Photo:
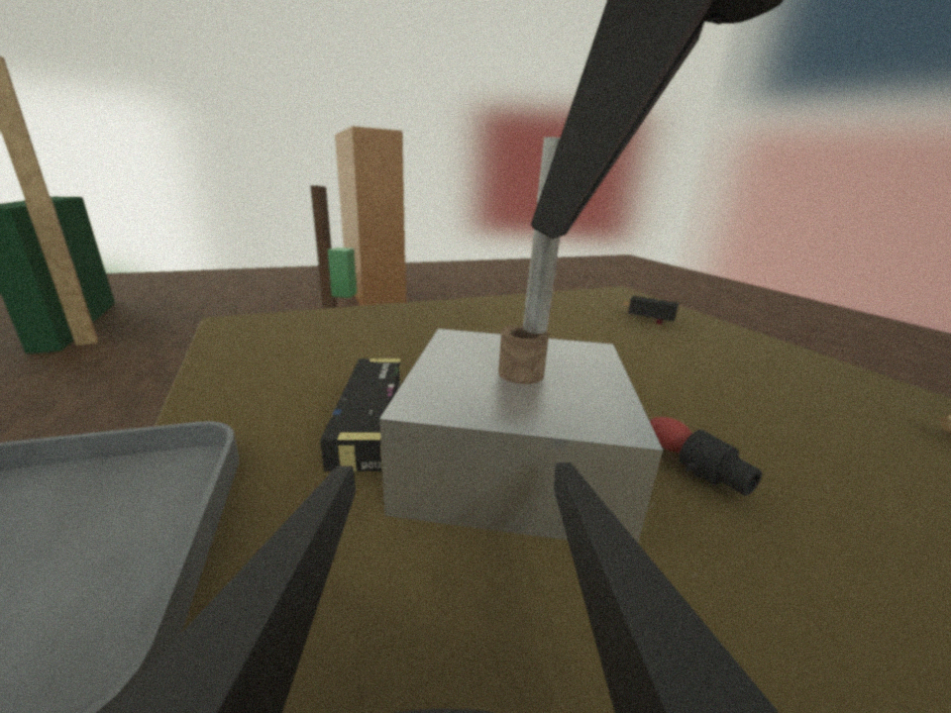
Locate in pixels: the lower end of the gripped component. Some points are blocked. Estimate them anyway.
(534, 328)
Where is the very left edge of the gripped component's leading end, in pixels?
(522, 326)
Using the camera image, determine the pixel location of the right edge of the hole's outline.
(539, 334)
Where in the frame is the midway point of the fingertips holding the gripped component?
(547, 232)
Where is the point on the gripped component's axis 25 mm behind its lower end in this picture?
(541, 277)
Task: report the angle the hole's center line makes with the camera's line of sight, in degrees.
70 degrees
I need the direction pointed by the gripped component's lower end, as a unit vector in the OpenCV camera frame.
[-0.05, 0.87, 0.49]
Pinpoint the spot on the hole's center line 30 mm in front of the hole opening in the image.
(531, 270)
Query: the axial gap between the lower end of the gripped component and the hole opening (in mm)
3 mm
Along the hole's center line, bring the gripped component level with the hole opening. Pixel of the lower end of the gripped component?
(534, 333)
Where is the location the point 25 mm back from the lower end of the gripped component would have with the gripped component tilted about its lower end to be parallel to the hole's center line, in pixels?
(540, 276)
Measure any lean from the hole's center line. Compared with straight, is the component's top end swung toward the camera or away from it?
The top end is swung toward the camera.
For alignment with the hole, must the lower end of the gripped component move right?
no
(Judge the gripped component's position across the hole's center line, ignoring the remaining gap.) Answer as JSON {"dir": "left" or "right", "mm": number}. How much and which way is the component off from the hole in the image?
{"dir": "right", "mm": 4}
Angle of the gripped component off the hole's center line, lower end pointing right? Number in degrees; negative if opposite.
-1
